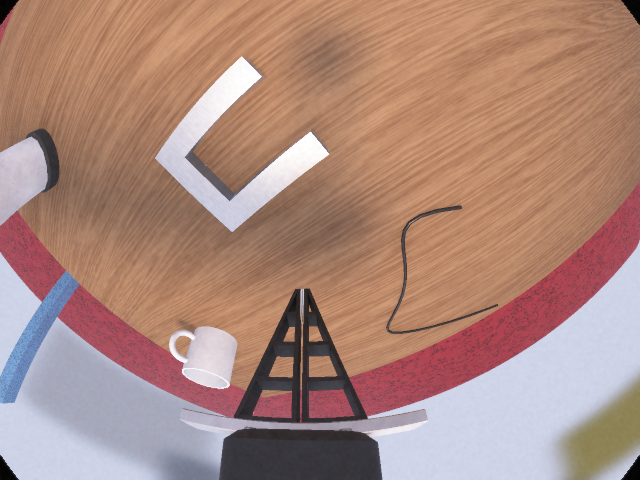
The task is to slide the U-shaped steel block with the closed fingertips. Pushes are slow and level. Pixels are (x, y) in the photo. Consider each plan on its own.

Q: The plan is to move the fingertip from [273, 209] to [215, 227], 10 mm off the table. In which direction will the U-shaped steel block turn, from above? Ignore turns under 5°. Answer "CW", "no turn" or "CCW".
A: CW

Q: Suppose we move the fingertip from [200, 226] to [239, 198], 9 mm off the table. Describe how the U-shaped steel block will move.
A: It slides, and turns counterclockwise by about 20° (seen from above).

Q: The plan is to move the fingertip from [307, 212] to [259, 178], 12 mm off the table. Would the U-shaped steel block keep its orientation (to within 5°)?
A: Yes.

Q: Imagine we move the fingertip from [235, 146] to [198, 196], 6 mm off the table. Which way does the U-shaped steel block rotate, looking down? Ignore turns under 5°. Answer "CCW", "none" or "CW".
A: none

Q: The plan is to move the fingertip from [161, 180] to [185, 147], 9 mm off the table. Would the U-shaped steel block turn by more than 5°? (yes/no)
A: yes

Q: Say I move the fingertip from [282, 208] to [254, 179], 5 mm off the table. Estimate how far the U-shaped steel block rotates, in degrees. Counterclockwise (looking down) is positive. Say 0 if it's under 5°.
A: 0
